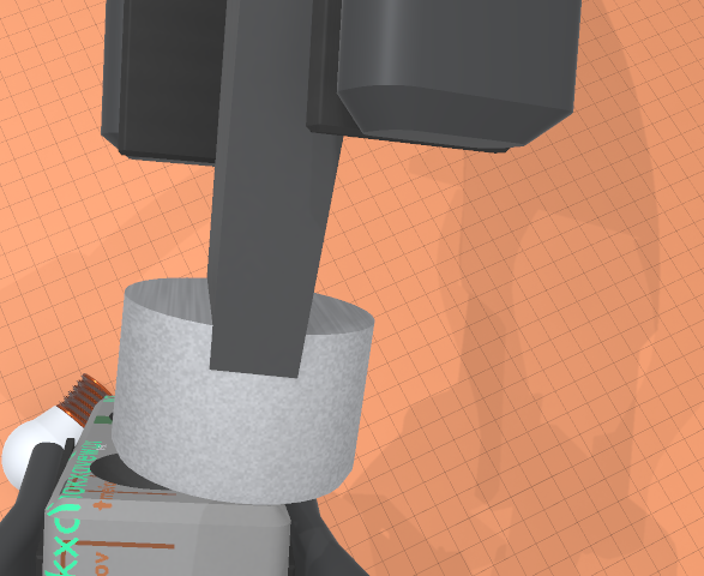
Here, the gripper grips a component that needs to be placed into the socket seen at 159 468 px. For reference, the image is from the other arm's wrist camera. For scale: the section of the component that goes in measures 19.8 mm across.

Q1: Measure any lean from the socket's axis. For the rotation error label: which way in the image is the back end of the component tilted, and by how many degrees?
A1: Right, 3°

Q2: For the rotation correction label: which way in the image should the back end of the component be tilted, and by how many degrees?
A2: Left, 3°

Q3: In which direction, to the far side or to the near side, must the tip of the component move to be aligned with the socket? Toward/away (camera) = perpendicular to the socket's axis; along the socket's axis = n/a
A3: Far side

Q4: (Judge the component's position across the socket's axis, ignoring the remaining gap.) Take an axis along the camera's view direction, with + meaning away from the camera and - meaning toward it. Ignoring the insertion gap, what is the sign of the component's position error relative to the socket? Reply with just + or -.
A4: -

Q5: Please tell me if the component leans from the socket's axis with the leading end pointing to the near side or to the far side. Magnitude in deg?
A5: Far side, 7°

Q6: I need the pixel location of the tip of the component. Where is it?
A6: (230, 454)

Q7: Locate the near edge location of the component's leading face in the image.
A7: (234, 502)

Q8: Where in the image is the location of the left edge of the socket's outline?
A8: (90, 465)

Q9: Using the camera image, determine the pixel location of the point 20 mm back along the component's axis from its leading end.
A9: (259, 212)

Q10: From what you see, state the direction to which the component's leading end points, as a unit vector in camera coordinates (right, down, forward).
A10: [-0.11, 0.98, 0.18]

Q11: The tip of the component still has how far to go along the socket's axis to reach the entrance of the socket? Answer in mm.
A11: 17.8 mm
